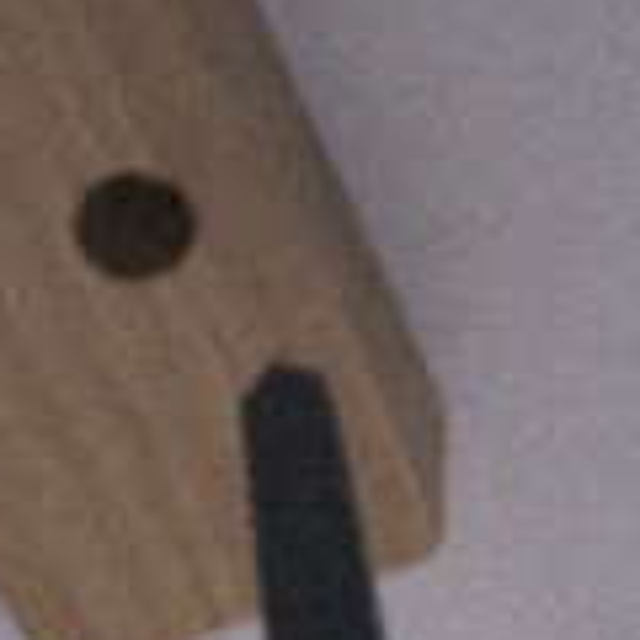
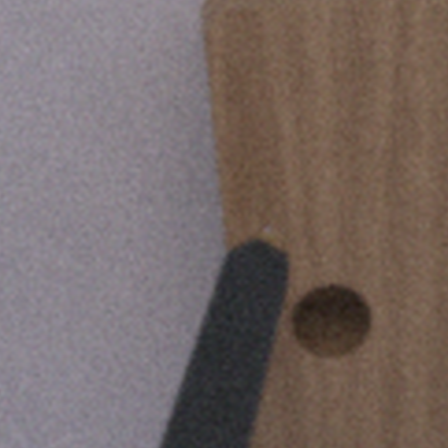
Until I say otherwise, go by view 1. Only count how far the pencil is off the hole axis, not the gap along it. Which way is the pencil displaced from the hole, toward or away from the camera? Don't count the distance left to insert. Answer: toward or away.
away
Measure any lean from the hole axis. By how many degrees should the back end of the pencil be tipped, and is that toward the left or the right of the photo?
6.3°, toward the left.
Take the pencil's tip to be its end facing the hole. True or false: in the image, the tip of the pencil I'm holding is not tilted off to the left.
False
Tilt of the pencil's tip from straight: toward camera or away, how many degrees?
Away, 7.4°
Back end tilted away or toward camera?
toward
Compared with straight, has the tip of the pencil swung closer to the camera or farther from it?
farther
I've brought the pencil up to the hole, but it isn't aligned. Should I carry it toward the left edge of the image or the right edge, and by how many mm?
The left edge, 16.8 mm
